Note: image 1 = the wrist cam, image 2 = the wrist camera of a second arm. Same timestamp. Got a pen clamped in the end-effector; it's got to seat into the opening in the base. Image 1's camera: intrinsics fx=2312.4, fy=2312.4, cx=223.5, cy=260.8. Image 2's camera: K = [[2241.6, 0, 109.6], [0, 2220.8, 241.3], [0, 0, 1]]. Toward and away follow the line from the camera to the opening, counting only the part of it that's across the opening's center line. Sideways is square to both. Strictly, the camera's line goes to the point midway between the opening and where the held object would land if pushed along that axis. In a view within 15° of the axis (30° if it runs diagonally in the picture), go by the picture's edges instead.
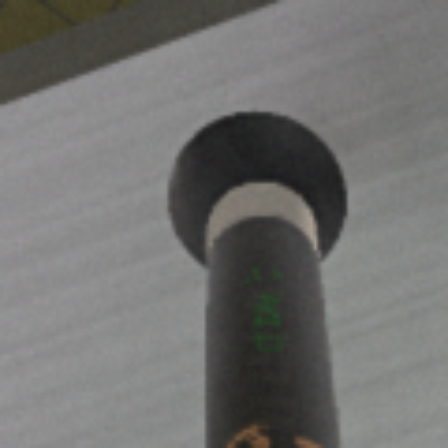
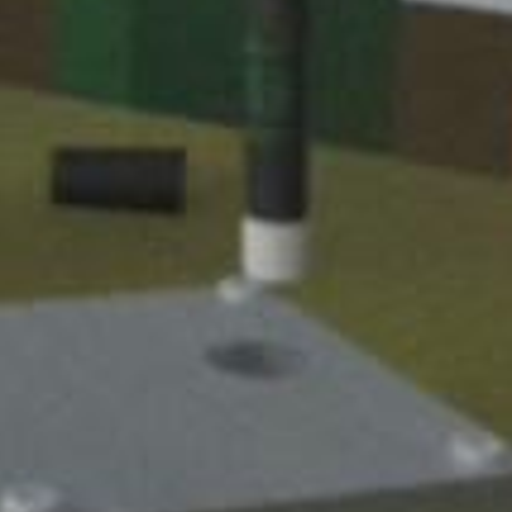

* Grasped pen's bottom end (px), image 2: (276, 274)

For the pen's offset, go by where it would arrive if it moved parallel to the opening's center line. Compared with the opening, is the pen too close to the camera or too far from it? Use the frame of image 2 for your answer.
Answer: Too close

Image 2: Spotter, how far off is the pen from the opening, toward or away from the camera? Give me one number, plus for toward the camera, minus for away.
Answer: +1.7 mm
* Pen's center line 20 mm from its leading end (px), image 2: (277, 136)

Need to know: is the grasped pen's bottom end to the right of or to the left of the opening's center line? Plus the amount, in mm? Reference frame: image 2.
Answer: 1.2 mm right

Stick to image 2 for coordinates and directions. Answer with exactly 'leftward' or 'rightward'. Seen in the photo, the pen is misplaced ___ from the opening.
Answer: rightward

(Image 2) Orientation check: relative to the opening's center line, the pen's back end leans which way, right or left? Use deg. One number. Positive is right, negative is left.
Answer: -3
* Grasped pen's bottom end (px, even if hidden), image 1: (261, 229)
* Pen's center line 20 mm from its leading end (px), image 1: (266, 322)
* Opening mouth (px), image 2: (262, 359)
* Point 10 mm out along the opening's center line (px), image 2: (266, 290)
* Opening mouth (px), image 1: (256, 199)
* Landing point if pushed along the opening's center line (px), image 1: (278, 188)
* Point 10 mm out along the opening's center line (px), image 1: (242, 231)

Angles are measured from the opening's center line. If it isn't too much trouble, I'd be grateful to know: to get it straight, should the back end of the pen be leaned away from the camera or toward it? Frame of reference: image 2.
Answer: Away

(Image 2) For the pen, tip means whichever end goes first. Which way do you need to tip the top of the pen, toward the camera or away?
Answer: away
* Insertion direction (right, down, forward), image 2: [-0.04, 0.96, 0.28]
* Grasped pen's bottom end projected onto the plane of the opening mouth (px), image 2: (271, 364)
